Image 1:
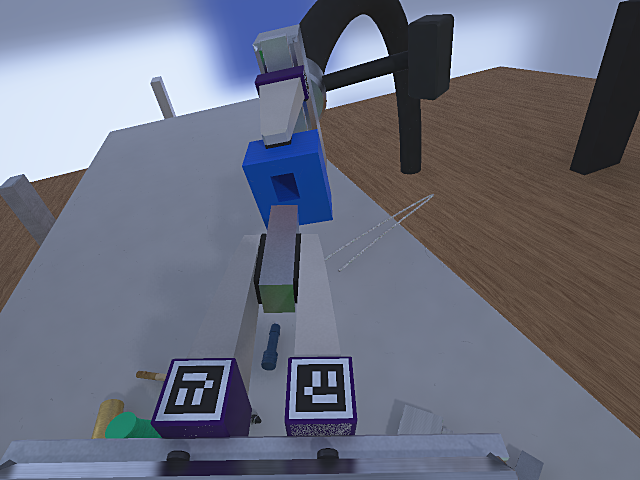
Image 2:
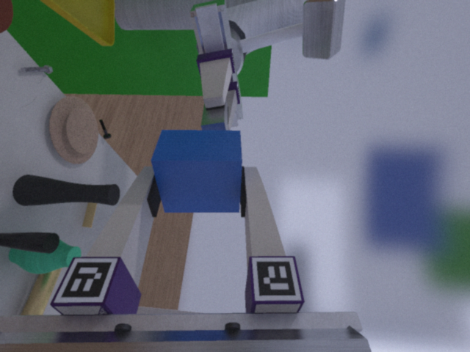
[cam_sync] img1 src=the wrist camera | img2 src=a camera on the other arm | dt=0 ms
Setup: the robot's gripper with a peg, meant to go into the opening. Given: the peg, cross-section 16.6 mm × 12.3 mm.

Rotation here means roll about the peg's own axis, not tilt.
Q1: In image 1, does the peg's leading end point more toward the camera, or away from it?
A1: away

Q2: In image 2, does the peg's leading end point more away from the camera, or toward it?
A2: toward
